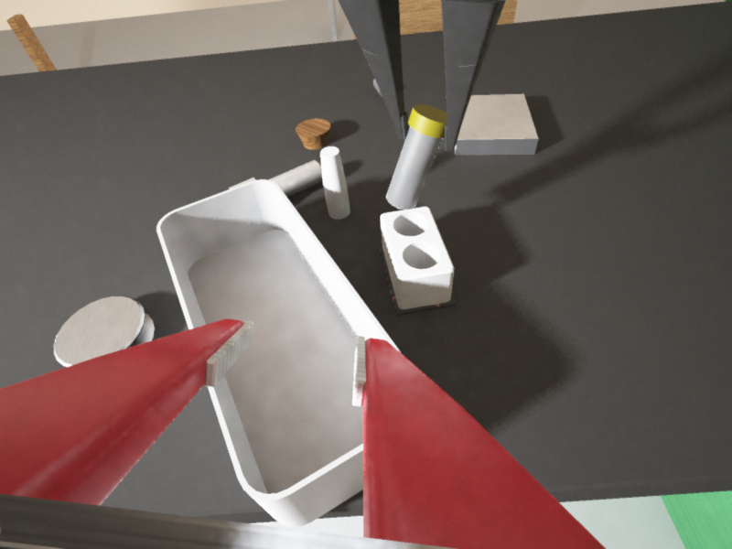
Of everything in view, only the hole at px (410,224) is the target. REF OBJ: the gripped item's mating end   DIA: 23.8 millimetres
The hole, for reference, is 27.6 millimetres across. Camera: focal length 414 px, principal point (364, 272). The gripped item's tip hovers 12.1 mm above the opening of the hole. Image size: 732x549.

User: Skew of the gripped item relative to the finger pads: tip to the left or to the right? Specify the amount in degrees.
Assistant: 13 degrees left
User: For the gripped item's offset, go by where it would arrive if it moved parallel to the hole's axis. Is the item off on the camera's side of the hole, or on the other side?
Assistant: the other side
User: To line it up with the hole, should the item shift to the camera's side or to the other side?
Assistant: the camera's side
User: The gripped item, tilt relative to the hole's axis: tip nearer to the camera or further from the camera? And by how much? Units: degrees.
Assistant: 9 degrees nearer
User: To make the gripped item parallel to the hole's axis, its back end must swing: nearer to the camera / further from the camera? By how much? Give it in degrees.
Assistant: 9 degrees nearer
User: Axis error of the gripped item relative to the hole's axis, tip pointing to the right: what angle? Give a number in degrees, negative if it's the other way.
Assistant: -19
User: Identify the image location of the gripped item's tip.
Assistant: (400, 201)
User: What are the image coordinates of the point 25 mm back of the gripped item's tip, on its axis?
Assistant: (411, 173)
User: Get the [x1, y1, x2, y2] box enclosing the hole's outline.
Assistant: [392, 212, 428, 236]
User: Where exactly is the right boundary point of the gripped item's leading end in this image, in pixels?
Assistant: (413, 205)
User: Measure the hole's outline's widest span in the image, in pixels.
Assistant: 36
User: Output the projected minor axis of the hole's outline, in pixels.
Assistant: 24
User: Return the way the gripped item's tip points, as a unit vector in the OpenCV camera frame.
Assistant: [-0.26, 0.73, 0.63]
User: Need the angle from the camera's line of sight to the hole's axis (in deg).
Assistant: 48
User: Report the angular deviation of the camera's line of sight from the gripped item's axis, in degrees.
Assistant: 62
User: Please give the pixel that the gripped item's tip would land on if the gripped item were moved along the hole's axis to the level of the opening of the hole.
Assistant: (400, 214)
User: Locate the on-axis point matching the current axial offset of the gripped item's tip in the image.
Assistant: (410, 212)
